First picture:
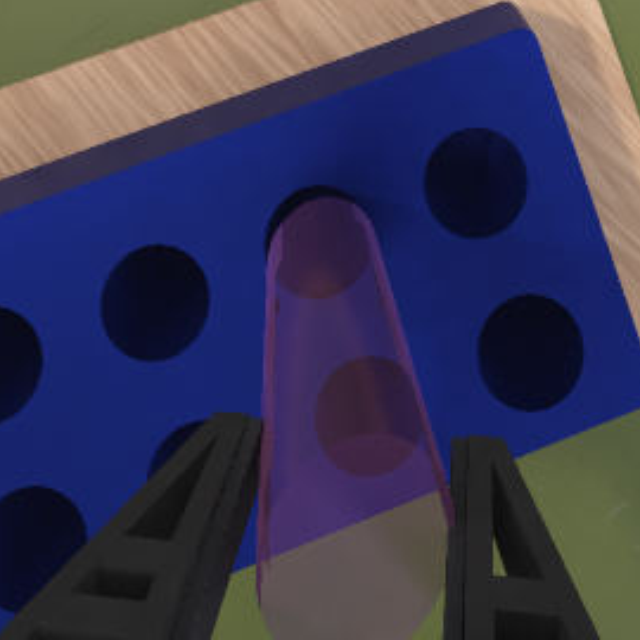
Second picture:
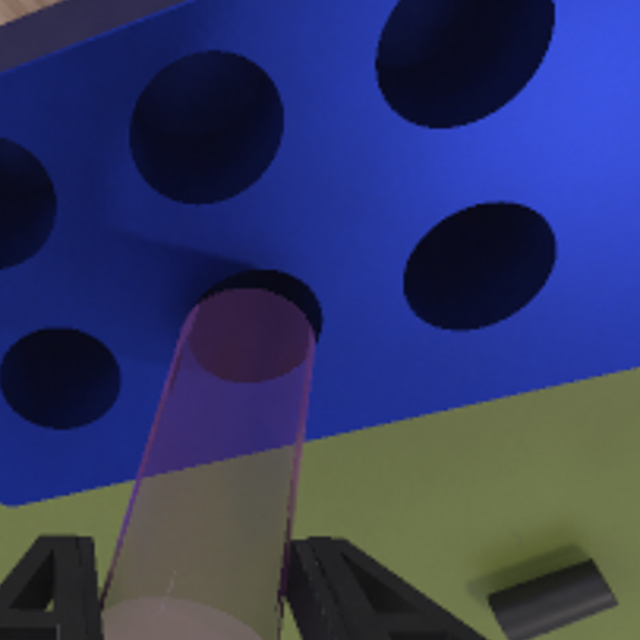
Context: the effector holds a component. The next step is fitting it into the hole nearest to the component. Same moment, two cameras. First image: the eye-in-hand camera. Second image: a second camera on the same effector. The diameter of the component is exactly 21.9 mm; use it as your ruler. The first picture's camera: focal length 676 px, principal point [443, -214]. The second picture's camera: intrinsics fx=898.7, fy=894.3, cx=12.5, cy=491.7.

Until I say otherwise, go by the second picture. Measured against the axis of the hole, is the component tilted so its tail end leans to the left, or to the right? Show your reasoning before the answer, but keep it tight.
Tip at [246, 342]
50 mm back along its center line: [200, 558]
If it were straight, that would be at [285, 553]
The difference has a component of 84.5 px to the left
At about 8.07 px/mm, that's 84.5 / 8.07 = 10.5 mm
Its tail end leans asin(10.5 / 50) = 12° that way, so its tip points to the right
Final answer: left
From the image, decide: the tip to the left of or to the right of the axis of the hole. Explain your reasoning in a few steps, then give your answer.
Tip at [246, 342], hole at [254, 329]
Gap along the axis ≈ 4.5 mm
Pushed straight in, it lands at [244, 328]
Its miss has a component of 9.7 px to the left
Scale that way ≈ 6.11 px/mm
Offset = 9.7 / 6.11 = 1.6 mm
Final answer: left
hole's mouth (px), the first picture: [318, 241]
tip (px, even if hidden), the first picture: [322, 253]
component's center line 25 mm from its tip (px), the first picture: [331, 326]
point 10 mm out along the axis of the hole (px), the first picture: [310, 269]
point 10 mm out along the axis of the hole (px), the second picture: [260, 360]
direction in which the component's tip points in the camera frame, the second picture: [0.29, -0.67, 0.68]
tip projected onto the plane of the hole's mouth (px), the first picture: [326, 241]
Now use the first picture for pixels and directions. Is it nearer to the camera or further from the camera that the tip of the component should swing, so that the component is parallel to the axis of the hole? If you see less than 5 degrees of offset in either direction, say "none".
nearer
